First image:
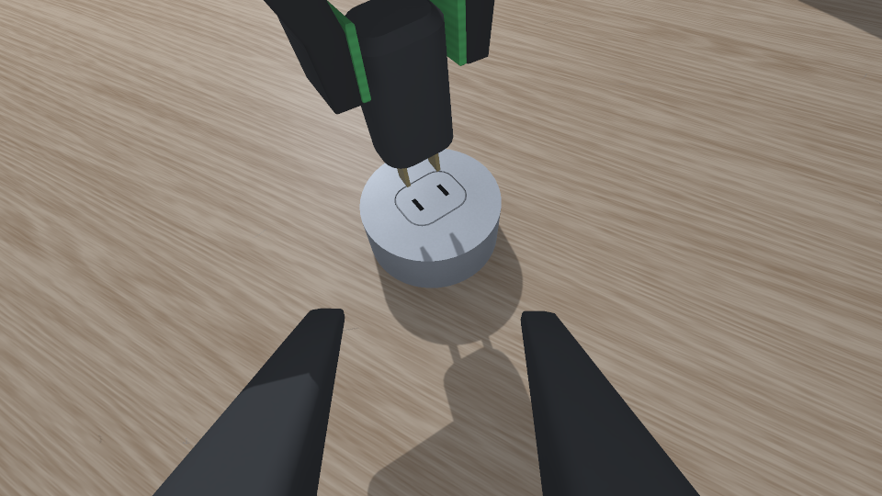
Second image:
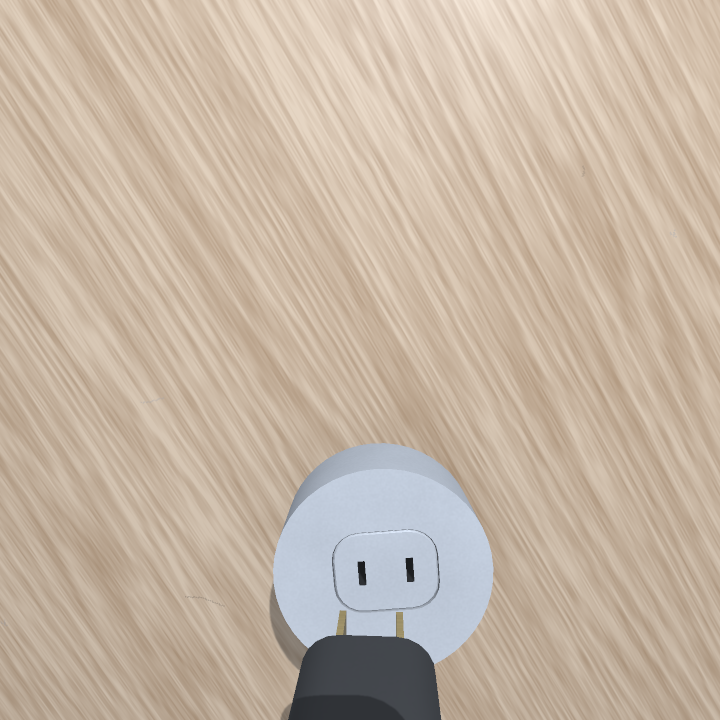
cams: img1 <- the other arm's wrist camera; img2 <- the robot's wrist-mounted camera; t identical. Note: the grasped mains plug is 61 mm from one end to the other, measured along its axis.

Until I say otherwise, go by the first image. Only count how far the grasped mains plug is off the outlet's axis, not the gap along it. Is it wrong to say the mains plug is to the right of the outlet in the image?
Yes

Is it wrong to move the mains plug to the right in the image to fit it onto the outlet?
No

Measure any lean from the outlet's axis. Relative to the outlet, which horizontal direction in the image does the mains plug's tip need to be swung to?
Left

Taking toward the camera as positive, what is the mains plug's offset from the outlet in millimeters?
3 mm

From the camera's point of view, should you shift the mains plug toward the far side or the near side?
The far side

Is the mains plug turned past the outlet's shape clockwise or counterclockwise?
clockwise

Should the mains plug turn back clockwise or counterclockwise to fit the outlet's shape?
counterclockwise
